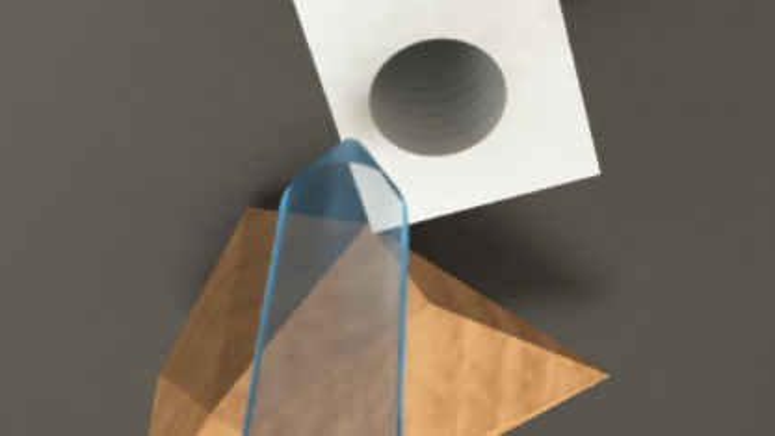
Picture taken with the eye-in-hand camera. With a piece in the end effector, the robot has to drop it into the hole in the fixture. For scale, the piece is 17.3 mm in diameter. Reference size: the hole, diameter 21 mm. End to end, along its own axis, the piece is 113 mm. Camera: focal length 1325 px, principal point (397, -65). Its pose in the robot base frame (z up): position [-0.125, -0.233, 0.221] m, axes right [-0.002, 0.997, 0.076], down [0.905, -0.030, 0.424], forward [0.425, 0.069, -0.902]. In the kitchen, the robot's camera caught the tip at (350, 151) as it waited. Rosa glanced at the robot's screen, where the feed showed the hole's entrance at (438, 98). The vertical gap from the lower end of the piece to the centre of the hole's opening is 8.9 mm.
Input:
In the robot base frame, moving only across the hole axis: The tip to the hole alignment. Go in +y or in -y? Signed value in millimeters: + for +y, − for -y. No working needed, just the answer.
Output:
13.7
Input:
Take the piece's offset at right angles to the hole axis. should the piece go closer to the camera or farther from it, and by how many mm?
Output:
closer to the camera, 1.1 mm
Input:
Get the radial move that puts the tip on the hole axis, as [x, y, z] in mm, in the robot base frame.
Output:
[-2.6, 13.7, 0.0]
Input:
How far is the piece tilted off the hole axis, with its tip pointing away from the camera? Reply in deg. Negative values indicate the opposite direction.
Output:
1
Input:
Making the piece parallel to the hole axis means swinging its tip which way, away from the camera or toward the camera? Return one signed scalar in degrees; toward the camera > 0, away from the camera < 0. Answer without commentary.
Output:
1
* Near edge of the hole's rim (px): (431, 39)
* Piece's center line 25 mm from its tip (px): (339, 261)
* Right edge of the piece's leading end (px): (365, 149)
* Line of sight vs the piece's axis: 34°
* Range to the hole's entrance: 20.1 cm
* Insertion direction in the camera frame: [-0.08, -0.42, 0.90]
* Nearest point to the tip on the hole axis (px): (444, 131)
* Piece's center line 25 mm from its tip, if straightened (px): (358, 262)
